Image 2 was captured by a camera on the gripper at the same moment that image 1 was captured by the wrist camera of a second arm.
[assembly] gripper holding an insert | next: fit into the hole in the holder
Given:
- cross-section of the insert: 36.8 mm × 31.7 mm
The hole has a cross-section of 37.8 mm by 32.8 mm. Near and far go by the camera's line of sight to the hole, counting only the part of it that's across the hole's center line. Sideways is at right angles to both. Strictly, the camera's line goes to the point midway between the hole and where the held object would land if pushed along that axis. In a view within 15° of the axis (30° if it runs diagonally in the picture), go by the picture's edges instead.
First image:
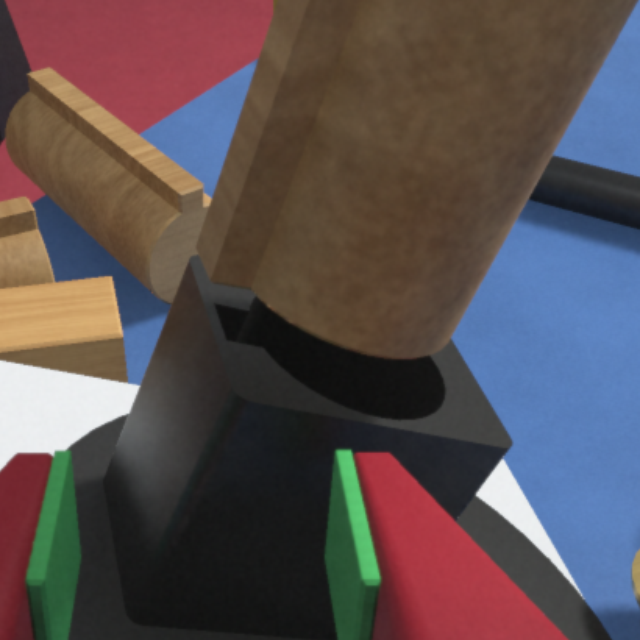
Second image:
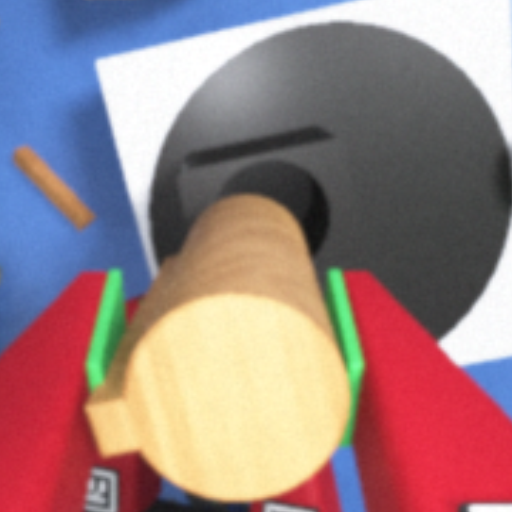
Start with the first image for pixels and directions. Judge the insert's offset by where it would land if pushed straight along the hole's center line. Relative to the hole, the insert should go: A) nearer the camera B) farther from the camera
B

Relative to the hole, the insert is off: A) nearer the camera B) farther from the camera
A

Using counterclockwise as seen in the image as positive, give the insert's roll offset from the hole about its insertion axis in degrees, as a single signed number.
2

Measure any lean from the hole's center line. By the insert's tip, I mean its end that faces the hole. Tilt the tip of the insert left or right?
Left

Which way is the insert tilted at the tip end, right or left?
Right

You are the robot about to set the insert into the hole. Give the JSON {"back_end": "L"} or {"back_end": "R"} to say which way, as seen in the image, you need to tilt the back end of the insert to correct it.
{"back_end": "R"}

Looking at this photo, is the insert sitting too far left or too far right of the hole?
It's sitting too far left.

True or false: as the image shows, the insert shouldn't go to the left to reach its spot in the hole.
True

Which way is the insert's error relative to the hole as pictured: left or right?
Left
